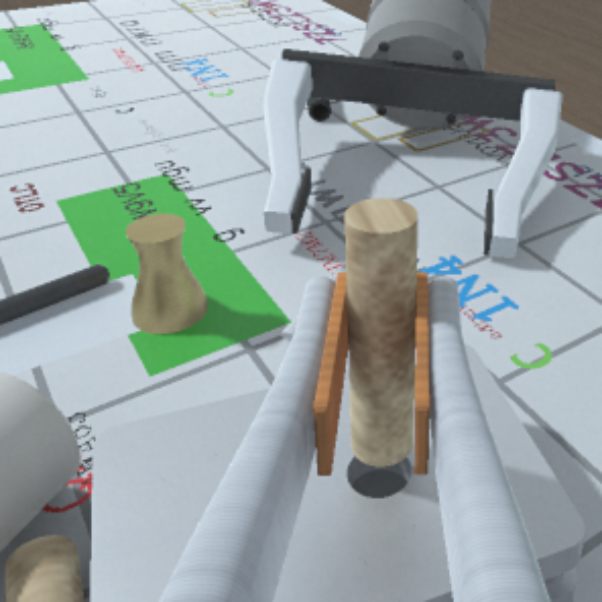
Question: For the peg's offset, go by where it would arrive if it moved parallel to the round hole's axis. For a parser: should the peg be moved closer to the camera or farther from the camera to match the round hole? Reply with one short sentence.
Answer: It should be moved closer to the camera.

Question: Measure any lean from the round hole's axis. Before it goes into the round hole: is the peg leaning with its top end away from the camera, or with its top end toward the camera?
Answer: away

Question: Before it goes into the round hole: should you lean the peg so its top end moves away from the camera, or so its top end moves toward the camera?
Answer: toward

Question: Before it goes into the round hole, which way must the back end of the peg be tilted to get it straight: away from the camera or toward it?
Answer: The back end must be tilted 1.6° toward the camera.

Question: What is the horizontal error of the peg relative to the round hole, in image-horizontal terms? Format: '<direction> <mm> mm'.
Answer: right 0.8 mm

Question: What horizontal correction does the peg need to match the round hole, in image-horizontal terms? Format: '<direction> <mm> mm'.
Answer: left 0.8 mm

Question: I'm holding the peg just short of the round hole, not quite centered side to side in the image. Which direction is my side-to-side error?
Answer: Rightward.
